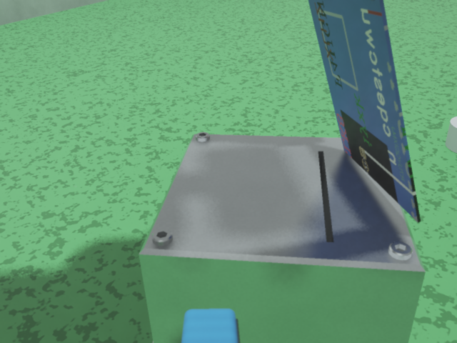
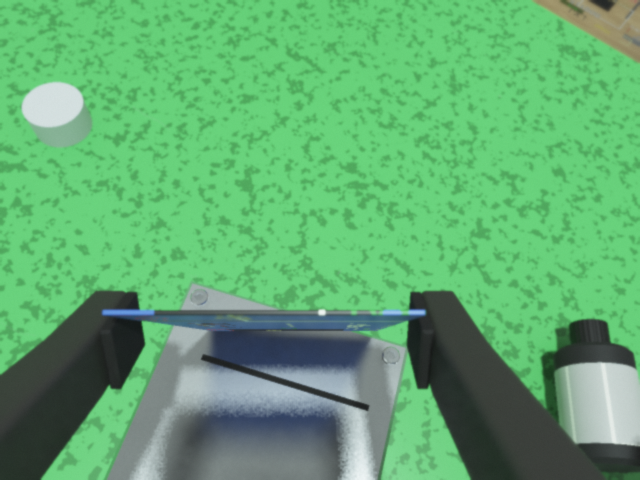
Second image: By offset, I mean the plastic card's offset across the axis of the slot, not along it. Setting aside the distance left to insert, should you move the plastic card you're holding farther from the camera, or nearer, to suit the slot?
Nearer
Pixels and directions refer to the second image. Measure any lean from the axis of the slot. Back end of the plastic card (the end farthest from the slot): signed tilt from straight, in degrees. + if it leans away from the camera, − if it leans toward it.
-17°
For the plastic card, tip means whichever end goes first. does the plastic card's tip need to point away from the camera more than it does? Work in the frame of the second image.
no
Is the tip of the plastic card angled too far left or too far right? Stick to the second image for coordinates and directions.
Too far right
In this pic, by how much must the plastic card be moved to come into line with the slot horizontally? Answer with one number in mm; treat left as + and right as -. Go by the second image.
+1 mm
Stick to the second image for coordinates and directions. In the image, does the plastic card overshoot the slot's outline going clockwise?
No.
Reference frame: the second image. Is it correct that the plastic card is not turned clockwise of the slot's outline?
Yes
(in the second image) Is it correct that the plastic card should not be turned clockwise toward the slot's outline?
No
